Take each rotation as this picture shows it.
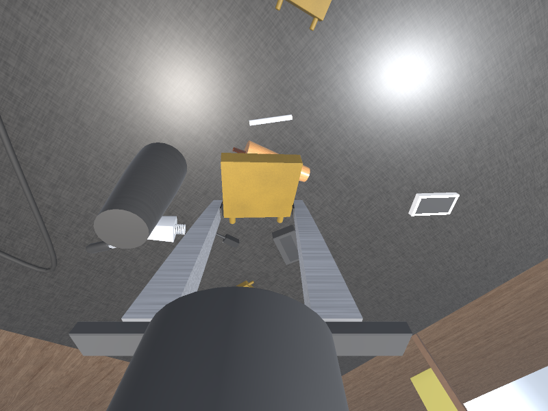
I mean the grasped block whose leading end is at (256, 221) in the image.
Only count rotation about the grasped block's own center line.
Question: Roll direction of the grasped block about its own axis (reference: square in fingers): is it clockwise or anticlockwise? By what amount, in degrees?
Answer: Anticlockwise, 6.6 deg
